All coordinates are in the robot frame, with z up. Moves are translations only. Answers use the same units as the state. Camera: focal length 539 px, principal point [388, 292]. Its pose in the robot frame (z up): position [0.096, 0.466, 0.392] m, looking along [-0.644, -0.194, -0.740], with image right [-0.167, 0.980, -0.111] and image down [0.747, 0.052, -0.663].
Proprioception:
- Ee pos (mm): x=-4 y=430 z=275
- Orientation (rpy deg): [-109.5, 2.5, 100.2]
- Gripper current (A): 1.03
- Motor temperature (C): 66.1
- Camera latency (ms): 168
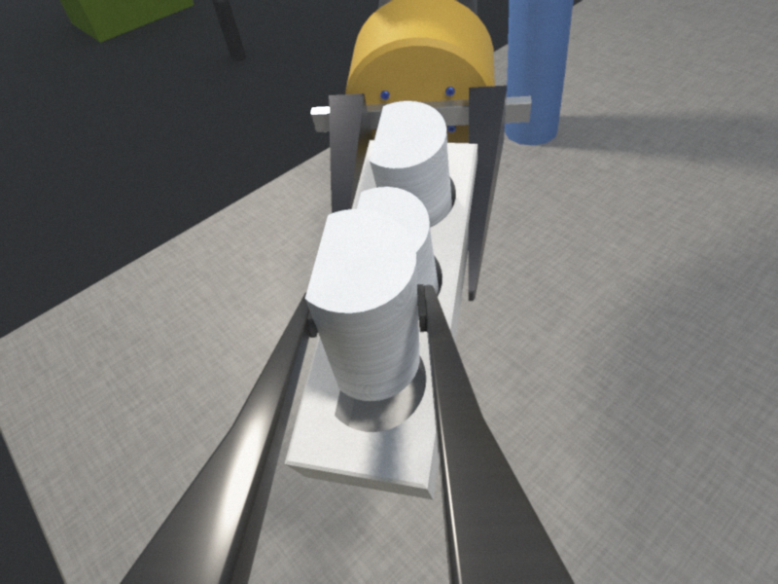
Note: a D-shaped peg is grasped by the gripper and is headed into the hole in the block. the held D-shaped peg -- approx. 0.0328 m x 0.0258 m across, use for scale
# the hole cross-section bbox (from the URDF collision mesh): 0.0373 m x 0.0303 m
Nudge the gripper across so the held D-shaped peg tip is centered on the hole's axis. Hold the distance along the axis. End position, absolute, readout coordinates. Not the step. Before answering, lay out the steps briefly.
Now at x=-4 y=430 z=275
Move by x=6 y=0 z=-1
x: -4 + 6 = 2
y: 430 + 0 = 430
z: 275 - 1 = 274
Final answer: x=2 y=430 z=274
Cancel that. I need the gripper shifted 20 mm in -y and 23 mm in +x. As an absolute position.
x=19 y=410 z=275
